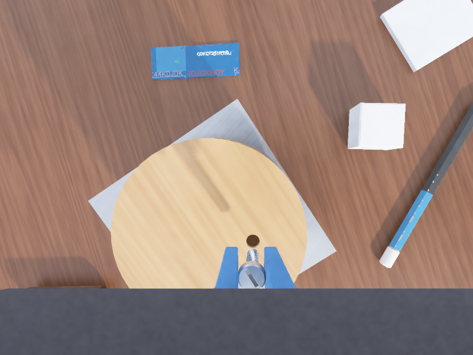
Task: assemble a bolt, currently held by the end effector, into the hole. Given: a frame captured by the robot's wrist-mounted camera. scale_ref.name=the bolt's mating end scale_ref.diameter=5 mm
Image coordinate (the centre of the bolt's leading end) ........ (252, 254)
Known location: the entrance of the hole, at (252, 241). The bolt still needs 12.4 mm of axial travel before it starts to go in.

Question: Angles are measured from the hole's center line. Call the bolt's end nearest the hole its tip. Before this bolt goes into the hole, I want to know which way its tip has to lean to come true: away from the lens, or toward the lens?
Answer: Toward the lens
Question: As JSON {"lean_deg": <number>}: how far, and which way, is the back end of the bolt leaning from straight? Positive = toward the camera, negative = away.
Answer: {"lean_deg": 4}
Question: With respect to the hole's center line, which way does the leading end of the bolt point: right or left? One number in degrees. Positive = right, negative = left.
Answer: +2
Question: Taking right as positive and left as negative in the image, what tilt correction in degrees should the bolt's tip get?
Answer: -2°
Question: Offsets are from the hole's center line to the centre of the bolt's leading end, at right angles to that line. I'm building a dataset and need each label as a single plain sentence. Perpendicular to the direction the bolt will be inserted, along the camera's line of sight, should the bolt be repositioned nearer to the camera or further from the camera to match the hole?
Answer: It should be repositioned nearer to the camera.
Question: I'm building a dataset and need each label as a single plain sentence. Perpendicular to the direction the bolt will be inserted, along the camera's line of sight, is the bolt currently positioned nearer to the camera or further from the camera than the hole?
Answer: It is positioned further from the camera.
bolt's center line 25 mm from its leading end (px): (251, 274)
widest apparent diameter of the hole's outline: 13 px
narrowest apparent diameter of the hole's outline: 13 px
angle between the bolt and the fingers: 8 deg
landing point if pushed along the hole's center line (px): (252, 244)
